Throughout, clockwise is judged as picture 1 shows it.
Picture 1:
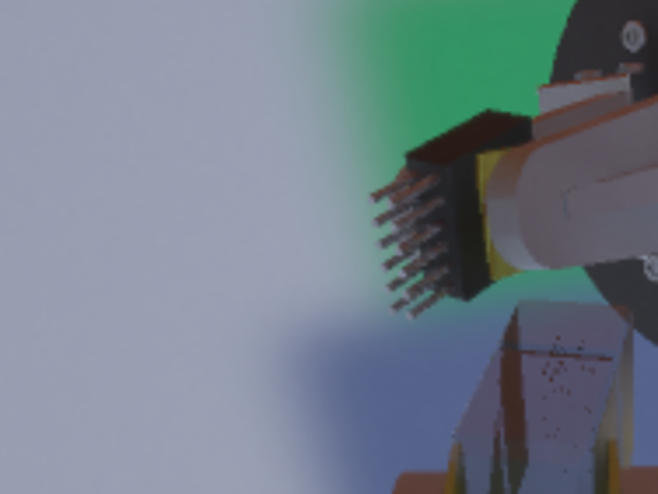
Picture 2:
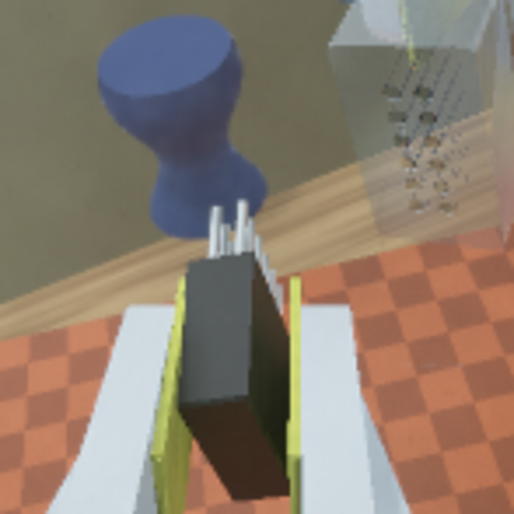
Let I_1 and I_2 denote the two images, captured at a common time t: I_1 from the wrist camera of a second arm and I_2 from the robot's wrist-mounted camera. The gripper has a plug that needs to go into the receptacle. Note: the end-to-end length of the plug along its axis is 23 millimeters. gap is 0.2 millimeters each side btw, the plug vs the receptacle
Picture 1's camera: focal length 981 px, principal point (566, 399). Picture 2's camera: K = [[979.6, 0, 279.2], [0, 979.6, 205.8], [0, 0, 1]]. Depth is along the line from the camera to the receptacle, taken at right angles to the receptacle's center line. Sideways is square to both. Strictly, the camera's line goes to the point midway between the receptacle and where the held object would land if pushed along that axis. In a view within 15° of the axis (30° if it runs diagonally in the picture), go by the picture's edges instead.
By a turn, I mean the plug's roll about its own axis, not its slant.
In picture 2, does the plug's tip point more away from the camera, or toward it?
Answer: away
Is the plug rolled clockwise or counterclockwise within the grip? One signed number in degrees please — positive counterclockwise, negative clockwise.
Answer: -14
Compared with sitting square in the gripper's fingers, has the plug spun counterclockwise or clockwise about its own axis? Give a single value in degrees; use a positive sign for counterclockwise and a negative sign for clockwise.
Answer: -14
